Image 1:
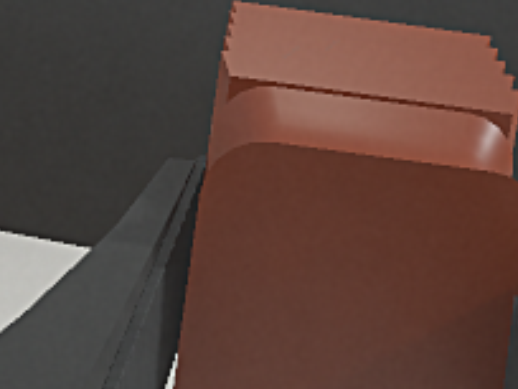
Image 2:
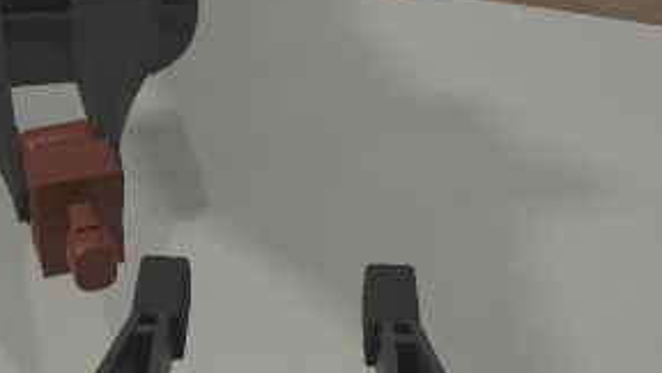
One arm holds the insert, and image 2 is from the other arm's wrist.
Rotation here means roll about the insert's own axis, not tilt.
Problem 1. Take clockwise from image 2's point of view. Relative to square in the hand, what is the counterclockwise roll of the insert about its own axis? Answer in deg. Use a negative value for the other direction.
3
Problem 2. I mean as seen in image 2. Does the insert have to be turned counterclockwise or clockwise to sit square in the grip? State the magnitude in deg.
Clockwise, 3°
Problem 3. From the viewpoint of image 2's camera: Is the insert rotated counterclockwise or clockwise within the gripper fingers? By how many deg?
Counterclockwise, 3°
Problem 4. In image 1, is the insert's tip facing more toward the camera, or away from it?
Away
